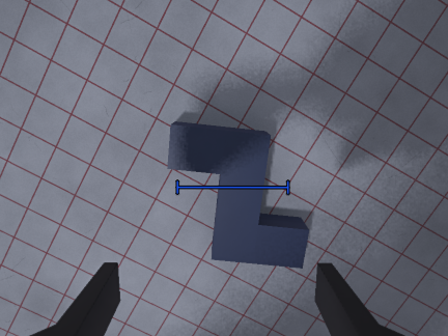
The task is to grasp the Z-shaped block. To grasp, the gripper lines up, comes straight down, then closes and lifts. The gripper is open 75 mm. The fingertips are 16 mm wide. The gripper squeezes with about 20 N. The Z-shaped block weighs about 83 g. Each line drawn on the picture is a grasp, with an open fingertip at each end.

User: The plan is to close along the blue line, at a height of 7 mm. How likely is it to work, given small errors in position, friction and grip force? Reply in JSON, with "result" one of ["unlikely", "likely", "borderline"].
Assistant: {"result": "likely"}
